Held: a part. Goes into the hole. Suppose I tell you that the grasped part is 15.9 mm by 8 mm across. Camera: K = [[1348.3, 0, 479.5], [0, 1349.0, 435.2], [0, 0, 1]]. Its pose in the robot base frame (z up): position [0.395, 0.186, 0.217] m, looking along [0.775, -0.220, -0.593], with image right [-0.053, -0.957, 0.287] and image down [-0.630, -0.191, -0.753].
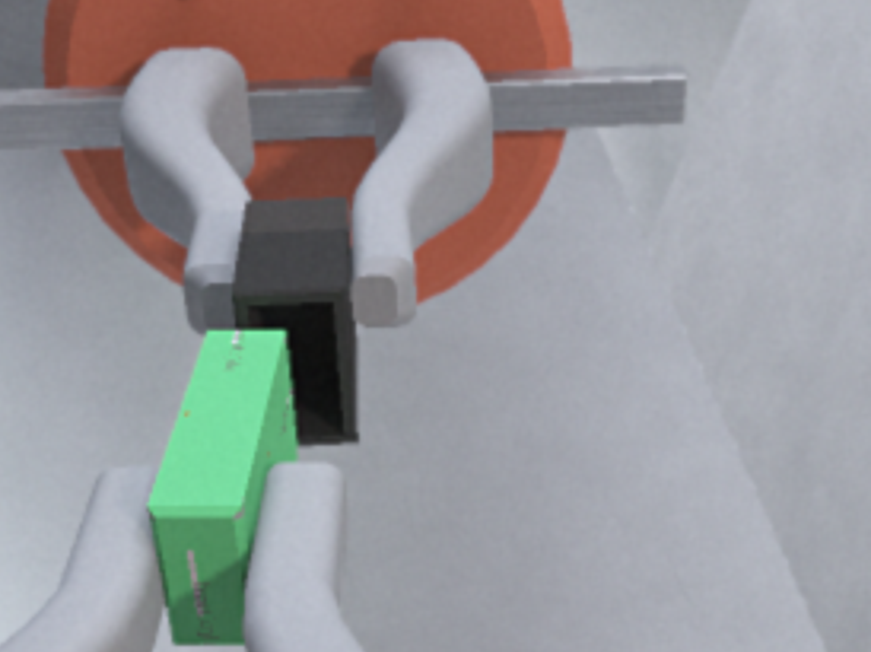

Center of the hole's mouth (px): [297, 372]
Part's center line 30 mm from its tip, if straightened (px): [235, 568]
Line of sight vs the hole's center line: 31°
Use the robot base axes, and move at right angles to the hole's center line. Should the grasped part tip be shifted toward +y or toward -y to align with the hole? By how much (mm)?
-y, 4.0 mm
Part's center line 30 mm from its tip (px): [208, 569]
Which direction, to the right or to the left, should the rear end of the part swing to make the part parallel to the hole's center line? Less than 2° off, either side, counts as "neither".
Right
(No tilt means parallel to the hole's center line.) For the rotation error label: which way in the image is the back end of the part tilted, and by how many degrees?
Left, 5°
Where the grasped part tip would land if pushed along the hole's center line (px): [256, 383]
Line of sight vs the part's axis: 33°
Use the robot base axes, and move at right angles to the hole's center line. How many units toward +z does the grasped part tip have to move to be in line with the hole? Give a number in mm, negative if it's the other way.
2.4
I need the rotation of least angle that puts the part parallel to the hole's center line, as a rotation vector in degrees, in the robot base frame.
[0, 1, 4]
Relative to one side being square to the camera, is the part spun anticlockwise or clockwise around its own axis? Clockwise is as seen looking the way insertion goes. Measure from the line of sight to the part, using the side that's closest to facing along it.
Anticlockwise
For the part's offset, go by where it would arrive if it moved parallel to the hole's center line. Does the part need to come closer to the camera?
Yes.
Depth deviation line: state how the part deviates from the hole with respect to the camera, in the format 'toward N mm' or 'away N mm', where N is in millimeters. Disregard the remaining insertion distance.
away 1.9 mm
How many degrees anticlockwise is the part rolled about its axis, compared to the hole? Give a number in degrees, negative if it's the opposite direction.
0
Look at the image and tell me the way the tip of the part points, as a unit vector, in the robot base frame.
[0.99, -0.08, -0.08]
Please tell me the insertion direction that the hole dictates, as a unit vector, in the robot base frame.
[0.99, 0.00, -0.10]
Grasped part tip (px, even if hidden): [255, 392]
